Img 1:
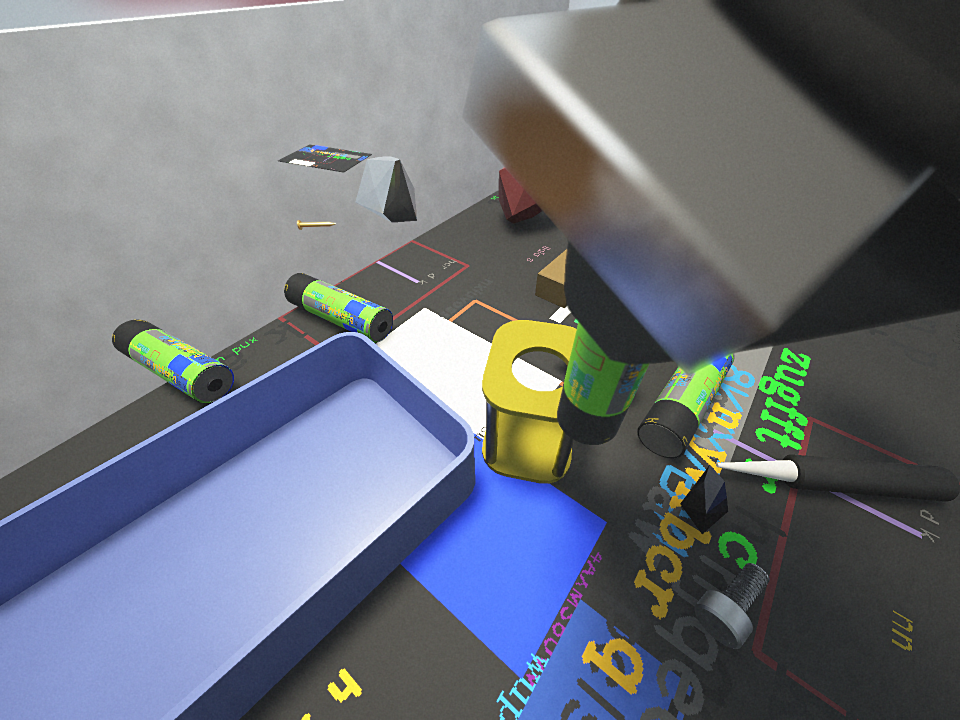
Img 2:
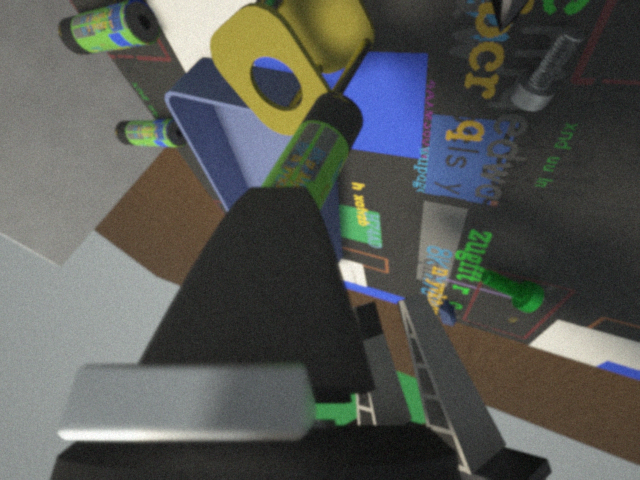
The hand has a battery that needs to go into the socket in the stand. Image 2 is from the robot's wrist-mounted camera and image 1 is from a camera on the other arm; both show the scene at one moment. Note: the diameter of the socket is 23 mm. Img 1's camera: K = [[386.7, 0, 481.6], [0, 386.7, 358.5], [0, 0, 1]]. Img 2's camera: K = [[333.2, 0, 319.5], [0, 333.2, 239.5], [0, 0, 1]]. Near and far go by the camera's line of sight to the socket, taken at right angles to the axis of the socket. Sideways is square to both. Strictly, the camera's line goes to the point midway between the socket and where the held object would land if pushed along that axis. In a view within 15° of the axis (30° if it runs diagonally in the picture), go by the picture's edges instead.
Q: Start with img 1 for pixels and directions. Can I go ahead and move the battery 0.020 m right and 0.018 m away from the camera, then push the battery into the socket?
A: No. That move goes the wrong way. Shift the battery 0.020 m left and 0.018 m away from the camera. Then guide it straight in.

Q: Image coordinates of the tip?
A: (587, 418)

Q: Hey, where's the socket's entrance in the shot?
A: (541, 367)

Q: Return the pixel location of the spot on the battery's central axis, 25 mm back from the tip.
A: (604, 370)

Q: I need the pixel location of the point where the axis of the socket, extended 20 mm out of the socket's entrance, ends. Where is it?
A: (547, 329)

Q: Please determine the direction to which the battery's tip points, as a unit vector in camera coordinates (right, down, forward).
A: [0.00, 0.68, 0.73]

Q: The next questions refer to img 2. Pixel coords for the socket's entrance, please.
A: (276, 86)

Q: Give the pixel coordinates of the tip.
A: (338, 115)

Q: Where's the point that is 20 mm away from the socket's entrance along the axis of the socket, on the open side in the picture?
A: (251, 119)

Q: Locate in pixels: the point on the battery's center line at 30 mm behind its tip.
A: (306, 170)

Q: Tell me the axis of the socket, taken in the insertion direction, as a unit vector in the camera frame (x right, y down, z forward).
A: [0.40, -0.81, 0.44]

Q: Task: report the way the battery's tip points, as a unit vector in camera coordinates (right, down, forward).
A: [0.40, -0.81, 0.44]

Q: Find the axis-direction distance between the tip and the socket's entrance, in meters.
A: 0.000 m

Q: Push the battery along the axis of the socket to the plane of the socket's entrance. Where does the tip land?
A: (338, 115)

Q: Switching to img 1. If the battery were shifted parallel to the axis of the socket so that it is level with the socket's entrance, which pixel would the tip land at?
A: (587, 418)

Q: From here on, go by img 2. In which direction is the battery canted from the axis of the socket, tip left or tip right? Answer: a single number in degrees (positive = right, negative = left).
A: 0

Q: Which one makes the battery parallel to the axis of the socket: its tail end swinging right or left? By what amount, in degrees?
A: 0°
